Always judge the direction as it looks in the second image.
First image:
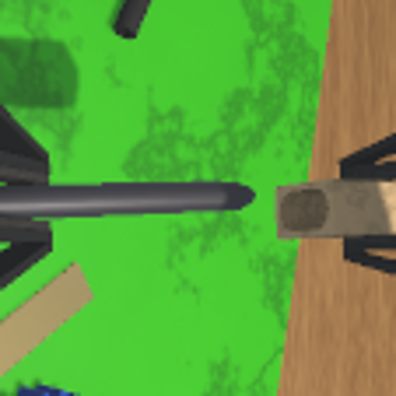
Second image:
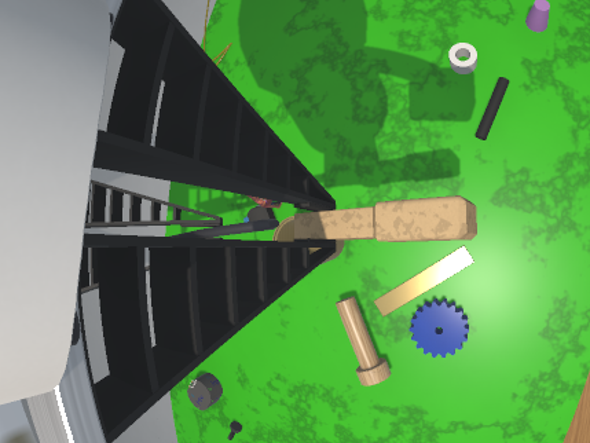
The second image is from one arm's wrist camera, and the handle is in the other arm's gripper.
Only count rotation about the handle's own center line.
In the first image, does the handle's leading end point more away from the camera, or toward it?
Away
